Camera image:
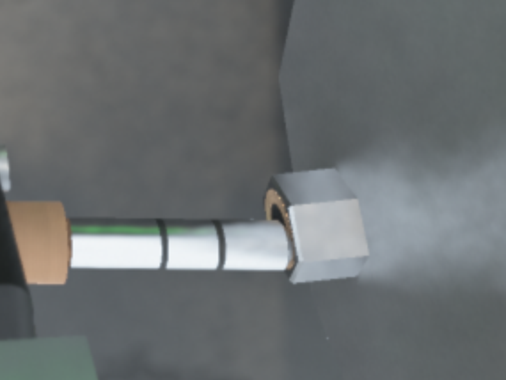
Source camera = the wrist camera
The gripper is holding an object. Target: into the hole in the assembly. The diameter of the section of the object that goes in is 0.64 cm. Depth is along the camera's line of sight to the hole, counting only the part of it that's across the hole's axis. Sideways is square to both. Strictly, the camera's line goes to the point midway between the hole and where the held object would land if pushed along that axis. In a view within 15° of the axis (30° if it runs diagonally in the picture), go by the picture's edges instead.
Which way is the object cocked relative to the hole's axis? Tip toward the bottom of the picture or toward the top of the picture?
down

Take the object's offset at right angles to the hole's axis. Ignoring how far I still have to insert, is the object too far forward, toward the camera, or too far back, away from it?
It's too far forward.

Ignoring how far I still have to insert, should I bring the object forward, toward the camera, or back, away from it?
I should bring it back.

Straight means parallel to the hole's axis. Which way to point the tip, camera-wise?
Toward the camera.

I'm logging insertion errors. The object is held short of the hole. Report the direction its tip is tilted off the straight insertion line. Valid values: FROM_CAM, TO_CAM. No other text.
FROM_CAM

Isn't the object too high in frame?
No

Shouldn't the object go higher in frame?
Yes
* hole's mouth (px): (279, 228)
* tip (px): (285, 245)
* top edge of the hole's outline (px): (273, 203)
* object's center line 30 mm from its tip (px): (61, 242)
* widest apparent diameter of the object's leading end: 35 px
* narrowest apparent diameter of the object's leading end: 13 px
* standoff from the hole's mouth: 0 mm
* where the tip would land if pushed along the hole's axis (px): (289, 244)
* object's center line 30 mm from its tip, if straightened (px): (61, 269)
